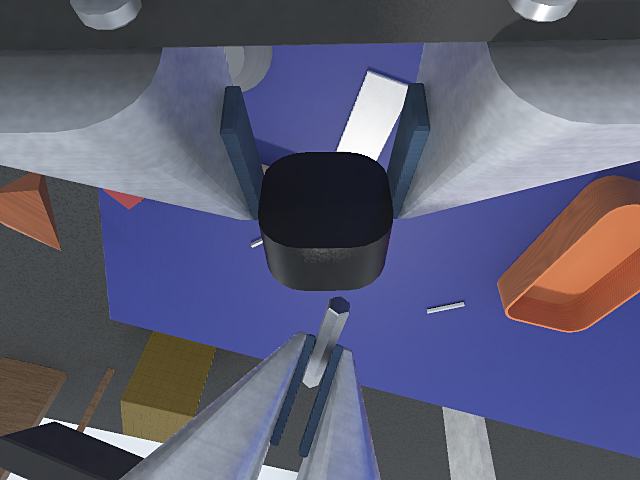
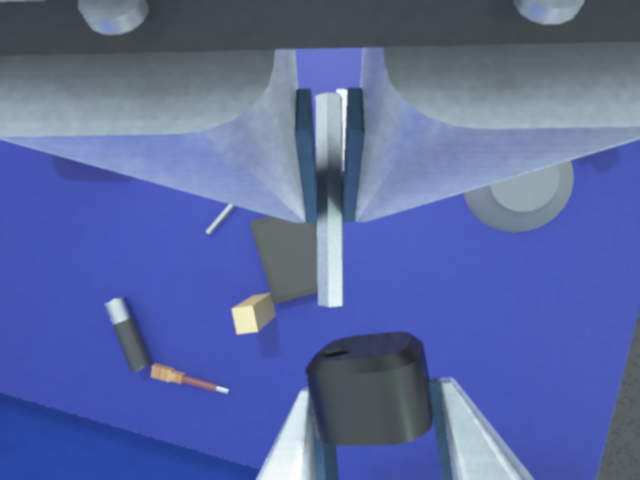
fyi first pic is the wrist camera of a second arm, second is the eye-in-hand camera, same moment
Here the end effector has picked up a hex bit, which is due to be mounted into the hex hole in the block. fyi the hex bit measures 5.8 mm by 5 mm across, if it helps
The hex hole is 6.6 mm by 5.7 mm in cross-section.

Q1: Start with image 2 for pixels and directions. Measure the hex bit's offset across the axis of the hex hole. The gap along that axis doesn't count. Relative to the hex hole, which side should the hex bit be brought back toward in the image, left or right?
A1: Left

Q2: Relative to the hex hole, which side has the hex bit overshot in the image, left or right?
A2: Right

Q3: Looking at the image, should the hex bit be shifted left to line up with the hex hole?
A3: Yes

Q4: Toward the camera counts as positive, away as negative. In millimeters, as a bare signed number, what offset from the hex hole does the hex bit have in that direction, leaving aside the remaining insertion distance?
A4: 4.9

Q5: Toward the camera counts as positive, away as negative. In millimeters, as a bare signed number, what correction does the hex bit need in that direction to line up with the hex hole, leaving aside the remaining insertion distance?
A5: -4.9

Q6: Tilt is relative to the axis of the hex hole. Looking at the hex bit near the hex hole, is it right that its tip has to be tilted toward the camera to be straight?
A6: Yes

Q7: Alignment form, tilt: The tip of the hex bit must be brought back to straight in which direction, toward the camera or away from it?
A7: The tip must be brought back 6.8° toward the camera.

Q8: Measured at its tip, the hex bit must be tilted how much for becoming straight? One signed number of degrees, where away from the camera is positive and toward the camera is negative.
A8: -6.8°

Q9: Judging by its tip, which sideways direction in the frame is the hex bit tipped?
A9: Left

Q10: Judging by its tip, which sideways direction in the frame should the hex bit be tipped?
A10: Right

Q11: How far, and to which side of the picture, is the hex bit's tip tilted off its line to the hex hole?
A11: 9.3° to the left
